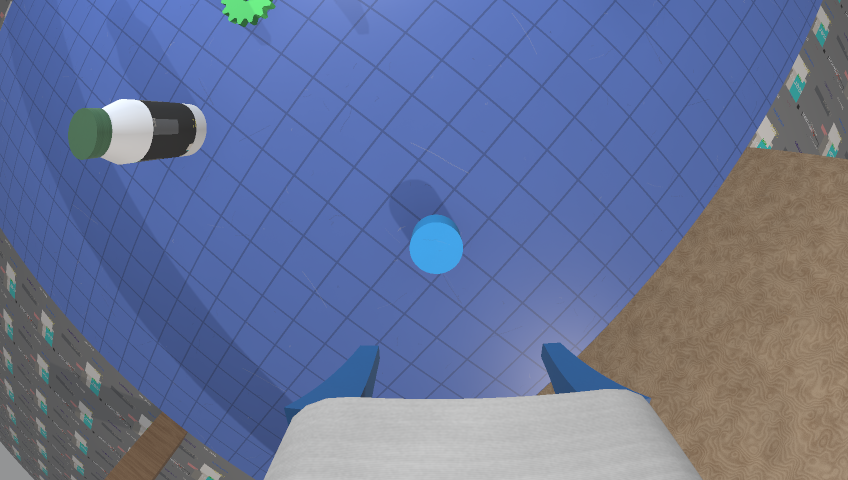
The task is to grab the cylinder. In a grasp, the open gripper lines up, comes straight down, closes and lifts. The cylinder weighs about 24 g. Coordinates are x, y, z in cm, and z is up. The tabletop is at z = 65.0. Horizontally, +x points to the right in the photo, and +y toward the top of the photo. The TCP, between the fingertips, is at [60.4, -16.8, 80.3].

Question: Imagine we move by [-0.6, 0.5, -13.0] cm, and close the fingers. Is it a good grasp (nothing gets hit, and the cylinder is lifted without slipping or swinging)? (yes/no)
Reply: yes

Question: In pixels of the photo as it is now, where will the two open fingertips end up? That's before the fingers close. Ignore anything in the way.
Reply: [395, 246] and [484, 245]

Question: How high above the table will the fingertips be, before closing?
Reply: 2.3 cm

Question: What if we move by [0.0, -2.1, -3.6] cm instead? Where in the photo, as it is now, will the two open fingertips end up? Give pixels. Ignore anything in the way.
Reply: [391, 352] and [518, 351]

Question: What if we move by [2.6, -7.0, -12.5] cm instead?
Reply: [441, 346] and [522, 344]
